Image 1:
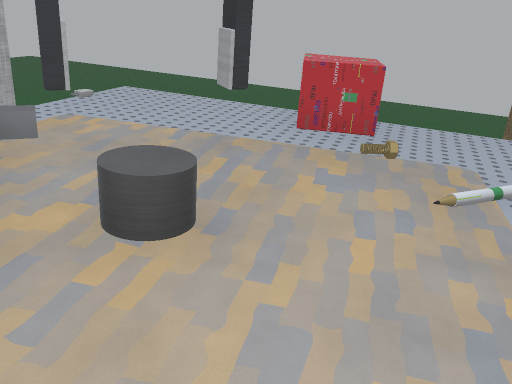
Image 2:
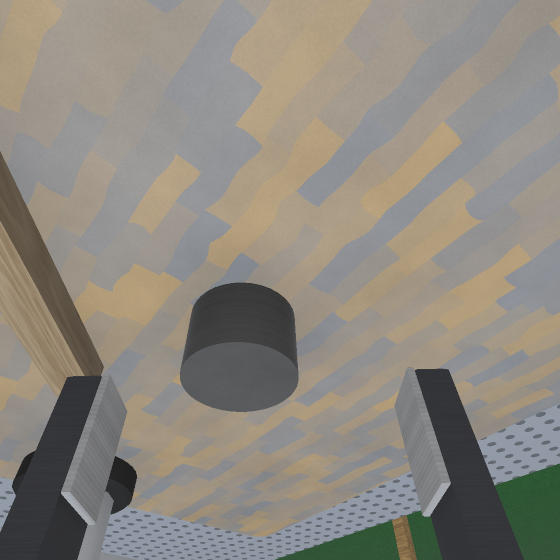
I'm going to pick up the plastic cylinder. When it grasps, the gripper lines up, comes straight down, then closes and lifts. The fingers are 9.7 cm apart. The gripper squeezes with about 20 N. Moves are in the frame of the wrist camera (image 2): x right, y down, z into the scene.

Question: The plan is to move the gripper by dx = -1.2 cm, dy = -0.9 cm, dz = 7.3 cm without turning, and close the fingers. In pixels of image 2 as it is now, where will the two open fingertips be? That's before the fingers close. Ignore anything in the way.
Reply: (151, 336) and (337, 333)

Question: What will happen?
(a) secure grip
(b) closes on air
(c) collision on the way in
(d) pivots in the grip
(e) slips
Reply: a
